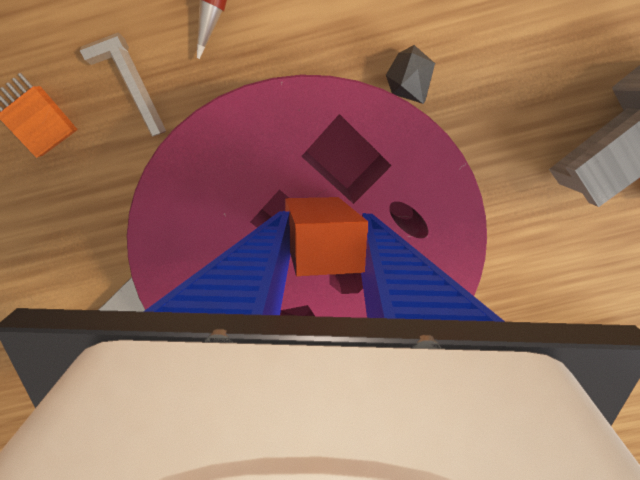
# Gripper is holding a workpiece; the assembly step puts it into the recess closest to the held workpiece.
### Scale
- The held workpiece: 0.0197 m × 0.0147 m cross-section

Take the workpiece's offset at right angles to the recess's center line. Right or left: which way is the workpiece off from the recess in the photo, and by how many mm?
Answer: Right, 9.4 mm

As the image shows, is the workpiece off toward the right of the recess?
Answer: Yes

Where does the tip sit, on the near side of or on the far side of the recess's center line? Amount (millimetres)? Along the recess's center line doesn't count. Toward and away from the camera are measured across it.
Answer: 3.9 mm to the near side

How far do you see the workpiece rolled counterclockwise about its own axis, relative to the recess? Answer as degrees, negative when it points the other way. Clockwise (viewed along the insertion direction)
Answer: 42

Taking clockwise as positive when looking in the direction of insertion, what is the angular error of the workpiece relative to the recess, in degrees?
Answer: -42°

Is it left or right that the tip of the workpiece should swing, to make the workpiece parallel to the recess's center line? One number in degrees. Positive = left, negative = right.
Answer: -6

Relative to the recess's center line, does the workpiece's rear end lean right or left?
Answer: Right

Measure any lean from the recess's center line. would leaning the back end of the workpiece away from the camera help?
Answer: yes

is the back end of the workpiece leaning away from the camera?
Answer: no

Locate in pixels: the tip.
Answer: (312, 217)

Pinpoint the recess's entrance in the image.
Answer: (287, 224)

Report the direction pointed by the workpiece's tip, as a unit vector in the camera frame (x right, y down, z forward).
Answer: [-0.16, -0.27, 0.95]

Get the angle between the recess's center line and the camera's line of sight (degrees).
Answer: 21

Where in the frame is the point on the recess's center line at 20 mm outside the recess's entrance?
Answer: (284, 246)

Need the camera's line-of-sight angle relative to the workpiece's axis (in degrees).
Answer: 15

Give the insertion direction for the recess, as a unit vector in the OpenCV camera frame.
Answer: [-0.05, -0.39, 0.92]

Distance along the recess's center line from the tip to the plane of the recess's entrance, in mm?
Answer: 2.1 mm

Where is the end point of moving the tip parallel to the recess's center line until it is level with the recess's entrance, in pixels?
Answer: (312, 215)

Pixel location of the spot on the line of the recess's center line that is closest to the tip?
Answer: (286, 226)

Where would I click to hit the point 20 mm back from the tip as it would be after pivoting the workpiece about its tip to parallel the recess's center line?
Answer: (313, 238)
